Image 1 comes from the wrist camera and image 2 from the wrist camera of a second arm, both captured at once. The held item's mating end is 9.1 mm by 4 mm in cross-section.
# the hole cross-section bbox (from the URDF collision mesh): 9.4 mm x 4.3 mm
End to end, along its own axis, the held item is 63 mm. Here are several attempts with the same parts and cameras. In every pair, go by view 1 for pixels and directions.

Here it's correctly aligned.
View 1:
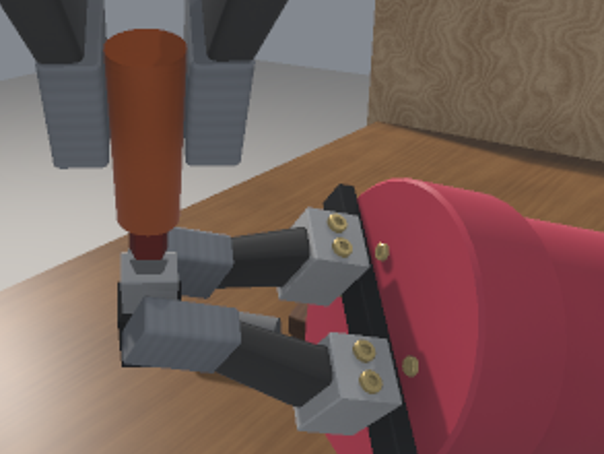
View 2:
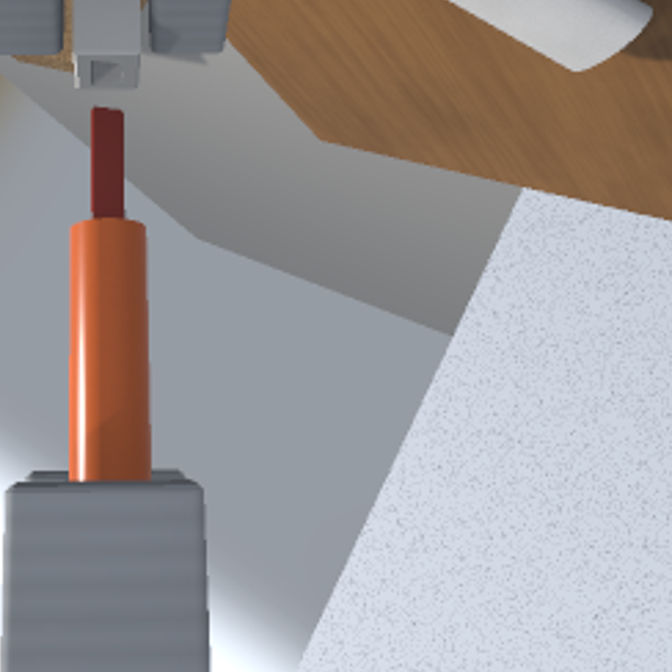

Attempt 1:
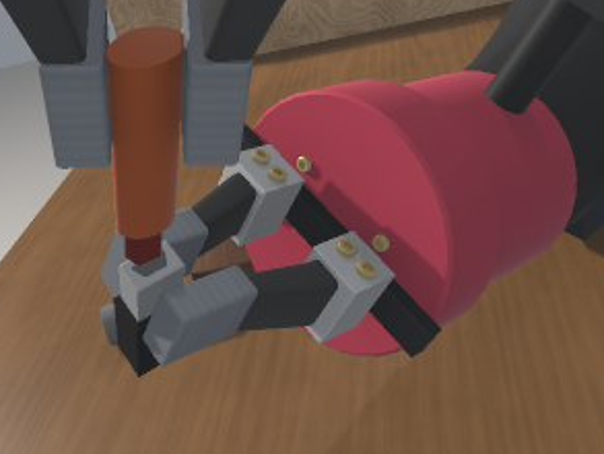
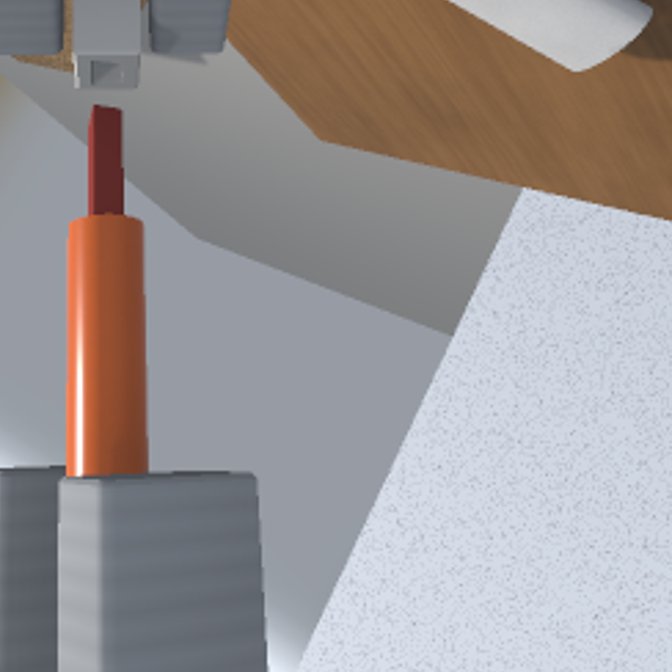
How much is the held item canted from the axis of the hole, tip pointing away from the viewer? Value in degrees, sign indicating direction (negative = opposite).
-1
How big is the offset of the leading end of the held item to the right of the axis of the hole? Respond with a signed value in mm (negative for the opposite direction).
-1.4
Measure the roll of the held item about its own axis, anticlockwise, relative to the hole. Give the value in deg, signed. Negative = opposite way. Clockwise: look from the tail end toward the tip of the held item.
-5
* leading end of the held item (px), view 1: (145, 255)
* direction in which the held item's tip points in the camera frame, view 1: [-0.02, 0.62, 0.79]
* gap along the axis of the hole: 5.4 mm

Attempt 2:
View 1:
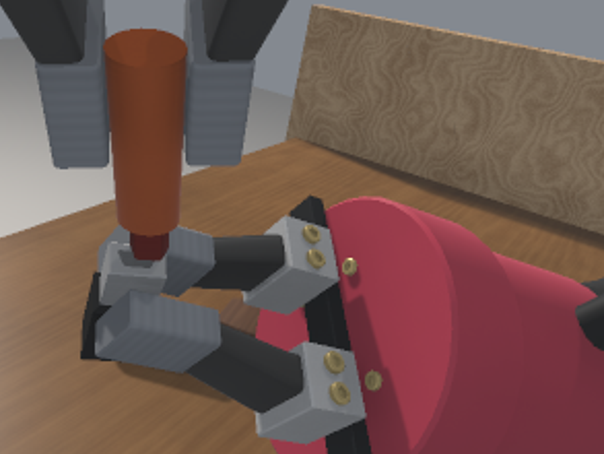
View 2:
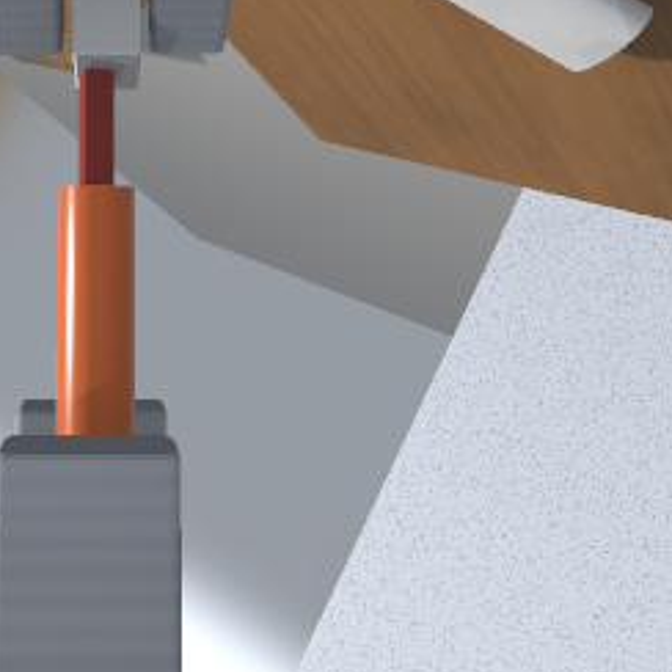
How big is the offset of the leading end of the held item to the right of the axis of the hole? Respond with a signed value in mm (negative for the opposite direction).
+2.0
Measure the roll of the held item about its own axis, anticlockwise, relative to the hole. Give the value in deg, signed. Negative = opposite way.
-6
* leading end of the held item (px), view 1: (148, 253)
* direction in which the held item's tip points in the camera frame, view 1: [-0.01, 0.61, 0.80]
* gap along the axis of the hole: 0.9 mm
